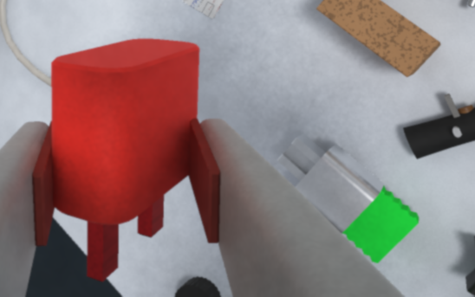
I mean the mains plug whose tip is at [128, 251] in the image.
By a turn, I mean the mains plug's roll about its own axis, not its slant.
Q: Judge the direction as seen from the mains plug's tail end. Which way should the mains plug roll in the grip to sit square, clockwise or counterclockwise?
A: Counterclockwise
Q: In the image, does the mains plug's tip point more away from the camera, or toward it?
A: Away
